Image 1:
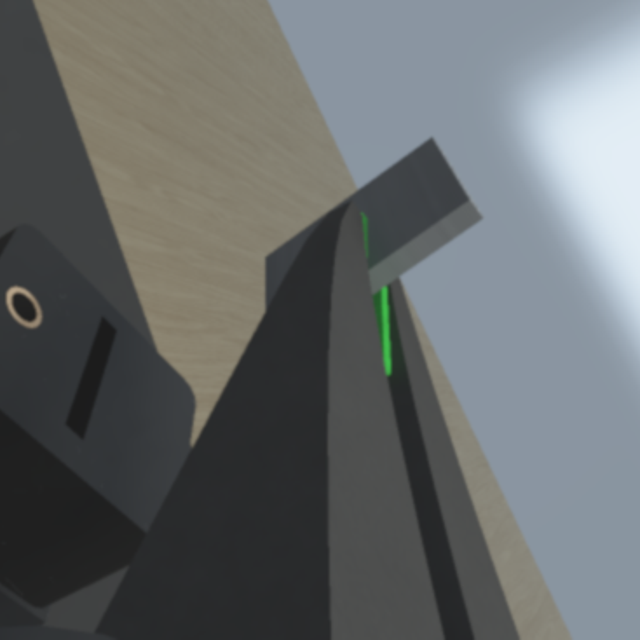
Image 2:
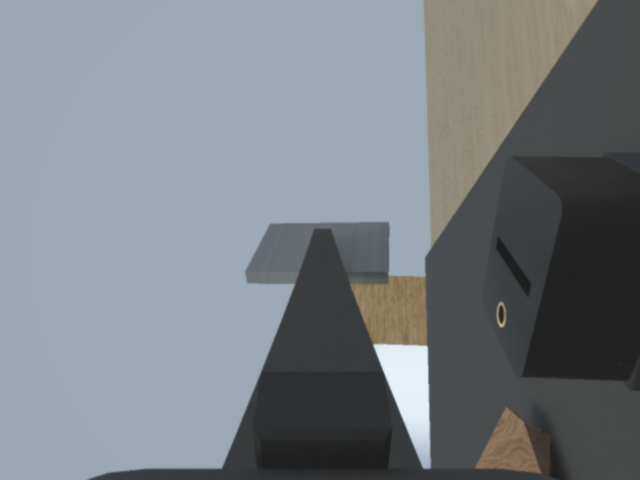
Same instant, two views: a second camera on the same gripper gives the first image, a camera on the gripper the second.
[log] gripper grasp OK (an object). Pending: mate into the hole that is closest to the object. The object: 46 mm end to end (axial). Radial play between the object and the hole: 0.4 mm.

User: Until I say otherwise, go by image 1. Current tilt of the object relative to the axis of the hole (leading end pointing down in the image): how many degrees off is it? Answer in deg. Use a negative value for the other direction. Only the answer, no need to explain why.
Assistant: 6
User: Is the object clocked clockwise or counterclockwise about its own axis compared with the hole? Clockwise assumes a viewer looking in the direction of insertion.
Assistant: clockwise
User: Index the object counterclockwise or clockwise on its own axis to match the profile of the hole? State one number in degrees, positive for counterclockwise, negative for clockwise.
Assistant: 3
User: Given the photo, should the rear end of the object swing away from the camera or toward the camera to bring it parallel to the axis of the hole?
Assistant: toward
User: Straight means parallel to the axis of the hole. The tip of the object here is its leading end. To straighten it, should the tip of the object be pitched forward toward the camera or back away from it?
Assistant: The tip should be pitched back away from the camera.
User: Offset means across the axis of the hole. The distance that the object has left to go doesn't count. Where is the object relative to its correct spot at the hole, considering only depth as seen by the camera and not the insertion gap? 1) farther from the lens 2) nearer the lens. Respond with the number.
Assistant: 1
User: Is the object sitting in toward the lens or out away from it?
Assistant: out
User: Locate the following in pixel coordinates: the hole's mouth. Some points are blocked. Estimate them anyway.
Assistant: (93, 372)
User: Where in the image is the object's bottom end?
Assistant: (271, 303)
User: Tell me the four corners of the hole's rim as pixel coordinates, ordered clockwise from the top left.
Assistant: (102, 315), (117, 330), (83, 440), (64, 424)
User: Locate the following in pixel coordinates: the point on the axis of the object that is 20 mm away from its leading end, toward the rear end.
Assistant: (349, 248)
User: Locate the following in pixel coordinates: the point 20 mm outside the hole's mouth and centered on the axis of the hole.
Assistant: (167, 330)
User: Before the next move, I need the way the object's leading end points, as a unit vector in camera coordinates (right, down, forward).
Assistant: [-0.80, 0.57, 0.17]
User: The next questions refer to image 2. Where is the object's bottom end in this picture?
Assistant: (388, 250)
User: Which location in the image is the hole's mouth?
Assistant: (511, 264)
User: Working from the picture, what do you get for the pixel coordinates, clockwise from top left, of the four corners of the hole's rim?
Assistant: (497, 235), (531, 283), (528, 298), (495, 248)
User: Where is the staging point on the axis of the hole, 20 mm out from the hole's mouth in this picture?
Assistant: (453, 262)
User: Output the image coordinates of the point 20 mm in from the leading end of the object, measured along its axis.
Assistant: (330, 250)
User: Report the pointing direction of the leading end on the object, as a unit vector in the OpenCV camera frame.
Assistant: [0.99, 0.00, -0.15]
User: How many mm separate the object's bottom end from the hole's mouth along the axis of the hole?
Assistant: 43 mm
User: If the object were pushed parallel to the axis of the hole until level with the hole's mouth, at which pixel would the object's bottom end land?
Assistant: (516, 253)
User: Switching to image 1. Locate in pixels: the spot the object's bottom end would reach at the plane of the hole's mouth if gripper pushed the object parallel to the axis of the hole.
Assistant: (107, 394)
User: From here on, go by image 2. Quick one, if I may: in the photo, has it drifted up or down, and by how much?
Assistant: Up, 4 mm
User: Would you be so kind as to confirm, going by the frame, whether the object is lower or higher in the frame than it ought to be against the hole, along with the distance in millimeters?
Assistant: Higher, 4 mm
